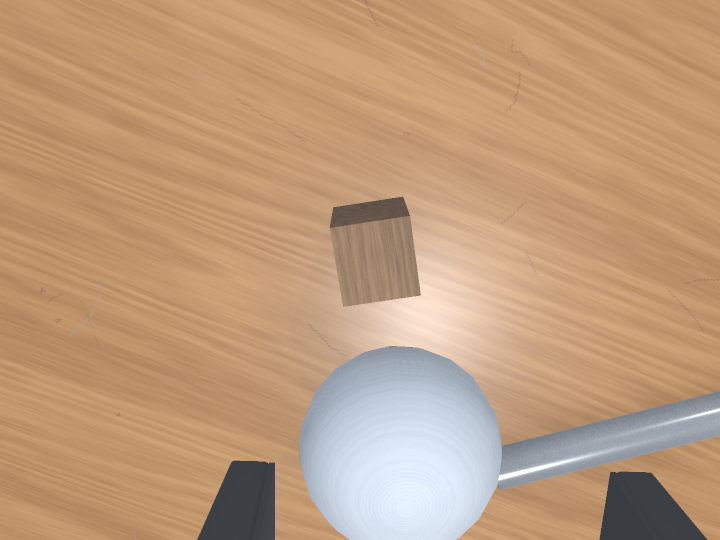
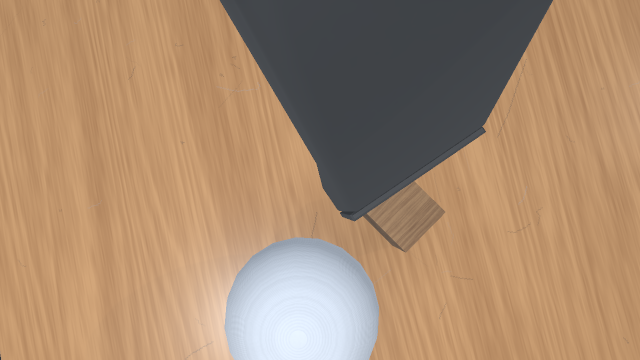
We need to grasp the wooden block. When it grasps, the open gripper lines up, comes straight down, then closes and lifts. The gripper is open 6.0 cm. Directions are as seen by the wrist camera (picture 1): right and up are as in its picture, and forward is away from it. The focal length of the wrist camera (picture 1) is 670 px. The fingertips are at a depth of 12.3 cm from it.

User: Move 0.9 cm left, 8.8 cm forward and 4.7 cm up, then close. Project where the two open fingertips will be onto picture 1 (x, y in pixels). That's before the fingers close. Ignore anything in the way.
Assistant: (281, 263) and (471, 269)

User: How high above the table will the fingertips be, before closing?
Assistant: 3.9 cm

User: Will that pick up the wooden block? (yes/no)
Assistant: no
